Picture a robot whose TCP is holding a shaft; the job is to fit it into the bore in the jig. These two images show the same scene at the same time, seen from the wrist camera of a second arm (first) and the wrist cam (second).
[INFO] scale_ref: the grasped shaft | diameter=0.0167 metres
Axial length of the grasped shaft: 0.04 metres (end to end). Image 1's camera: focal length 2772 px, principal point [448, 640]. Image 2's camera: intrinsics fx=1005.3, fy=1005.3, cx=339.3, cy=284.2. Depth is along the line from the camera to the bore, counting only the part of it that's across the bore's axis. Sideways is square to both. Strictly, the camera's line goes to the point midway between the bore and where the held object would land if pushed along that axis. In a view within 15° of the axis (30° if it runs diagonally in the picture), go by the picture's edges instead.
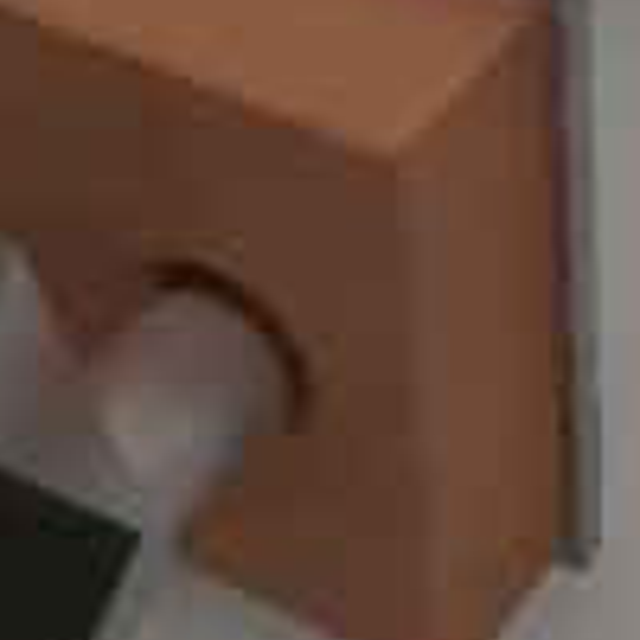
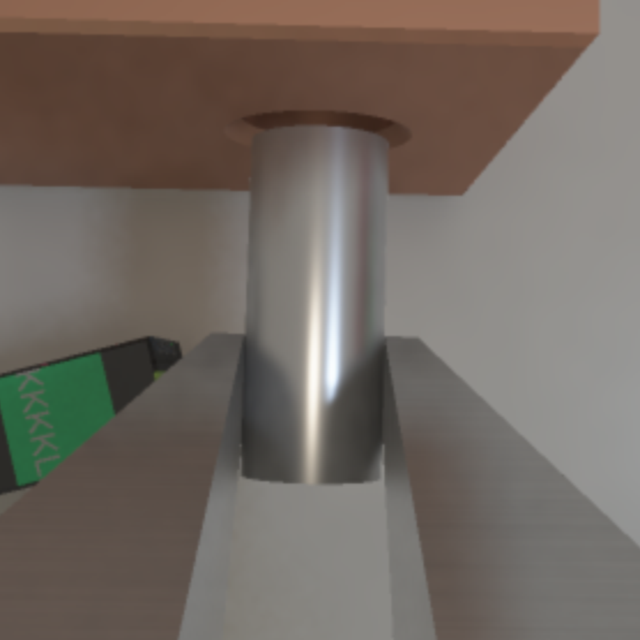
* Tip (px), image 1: [218, 357]
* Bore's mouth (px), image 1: [221, 349]
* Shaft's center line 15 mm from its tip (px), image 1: [126, 455]
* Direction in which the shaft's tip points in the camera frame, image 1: [0.55, -0.68, 0.50]
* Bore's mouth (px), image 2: [318, 134]
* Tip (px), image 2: [320, 142]
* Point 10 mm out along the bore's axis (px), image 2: [316, 215]
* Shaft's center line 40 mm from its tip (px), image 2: [310, 473]
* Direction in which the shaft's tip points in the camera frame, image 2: [0.03, -1.00, 0.09]
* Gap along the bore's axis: 0.9 mm
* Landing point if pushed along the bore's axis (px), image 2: [320, 135]
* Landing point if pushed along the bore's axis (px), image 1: [223, 351]
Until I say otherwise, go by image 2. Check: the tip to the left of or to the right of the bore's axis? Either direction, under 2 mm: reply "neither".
neither
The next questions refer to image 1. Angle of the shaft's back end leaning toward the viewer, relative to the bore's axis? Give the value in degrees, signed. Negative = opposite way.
-0.2
